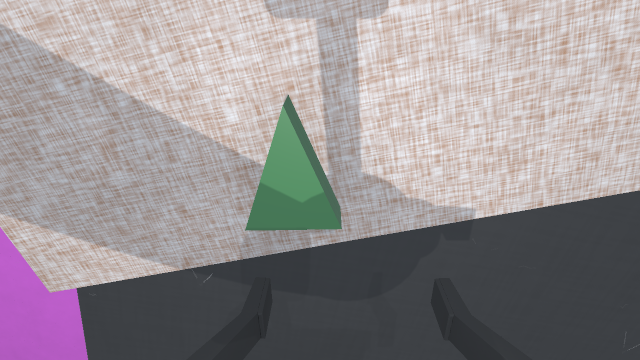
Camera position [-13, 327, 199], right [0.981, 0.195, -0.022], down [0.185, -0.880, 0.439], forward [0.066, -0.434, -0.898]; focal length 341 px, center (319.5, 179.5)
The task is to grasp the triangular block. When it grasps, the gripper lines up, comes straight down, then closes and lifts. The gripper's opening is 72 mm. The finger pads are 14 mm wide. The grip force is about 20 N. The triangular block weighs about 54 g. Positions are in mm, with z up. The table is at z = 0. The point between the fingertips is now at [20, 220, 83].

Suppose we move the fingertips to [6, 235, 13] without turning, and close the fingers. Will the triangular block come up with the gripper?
No.

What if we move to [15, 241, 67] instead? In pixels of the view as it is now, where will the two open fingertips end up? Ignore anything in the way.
[272, 229] and [428, 229]

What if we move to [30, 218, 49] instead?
[299, 249] and [432, 250]

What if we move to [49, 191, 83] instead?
[323, 341] and [470, 342]

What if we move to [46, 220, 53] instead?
[328, 256] and [463, 256]

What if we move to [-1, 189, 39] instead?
[241, 267] and [360, 268]

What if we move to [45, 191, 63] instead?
[315, 309] and [448, 310]
